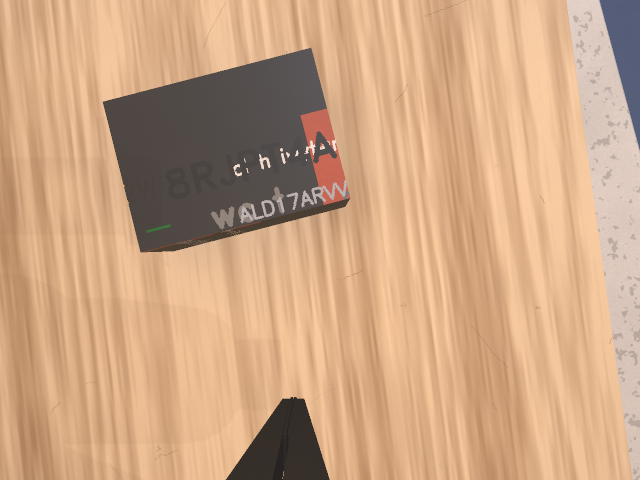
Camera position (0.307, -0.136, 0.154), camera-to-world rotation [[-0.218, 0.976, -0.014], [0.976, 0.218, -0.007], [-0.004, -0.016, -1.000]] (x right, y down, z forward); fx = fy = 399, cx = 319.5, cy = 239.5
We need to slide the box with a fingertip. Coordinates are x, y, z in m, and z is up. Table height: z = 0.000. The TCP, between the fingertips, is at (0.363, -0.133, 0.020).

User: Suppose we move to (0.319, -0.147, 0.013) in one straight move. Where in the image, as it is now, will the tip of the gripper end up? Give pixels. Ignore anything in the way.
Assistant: (285, 274)

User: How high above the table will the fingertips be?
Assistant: 0.013 m

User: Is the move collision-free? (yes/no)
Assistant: yes

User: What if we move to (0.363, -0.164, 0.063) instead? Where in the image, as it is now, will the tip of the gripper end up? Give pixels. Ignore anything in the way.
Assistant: (148, 461)

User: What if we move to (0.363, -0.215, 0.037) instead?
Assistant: (17, 375)

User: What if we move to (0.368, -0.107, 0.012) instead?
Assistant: (364, 433)

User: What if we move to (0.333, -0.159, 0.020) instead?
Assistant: (238, 308)
